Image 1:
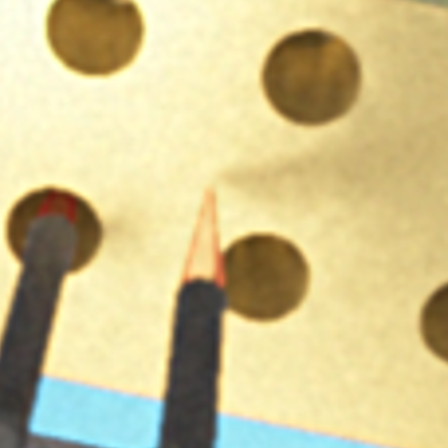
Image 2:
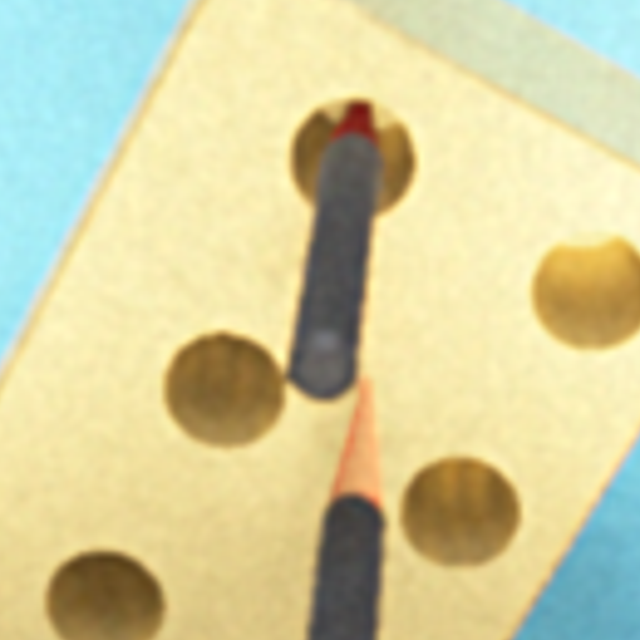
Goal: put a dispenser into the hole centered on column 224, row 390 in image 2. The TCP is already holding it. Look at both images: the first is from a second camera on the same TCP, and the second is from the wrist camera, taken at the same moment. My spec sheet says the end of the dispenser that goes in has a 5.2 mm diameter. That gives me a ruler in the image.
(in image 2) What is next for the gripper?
Shift the dispenser 13 mm left and 5 mm to the far side. Then push it straight in.
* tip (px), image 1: (210, 188)
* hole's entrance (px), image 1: (262, 278)
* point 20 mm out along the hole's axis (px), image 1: (260, 343)
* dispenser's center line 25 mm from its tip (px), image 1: (203, 265)
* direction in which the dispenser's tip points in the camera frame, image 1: [0.00, -0.42, 0.91]
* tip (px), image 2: (368, 381)
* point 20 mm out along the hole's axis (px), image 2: (206, 467)
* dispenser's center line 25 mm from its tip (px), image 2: (358, 479)
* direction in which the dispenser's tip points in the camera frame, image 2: [0.00, -0.42, 0.91]
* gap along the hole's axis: 3 mm
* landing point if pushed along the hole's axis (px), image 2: (369, 368)
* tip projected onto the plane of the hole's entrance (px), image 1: (211, 178)
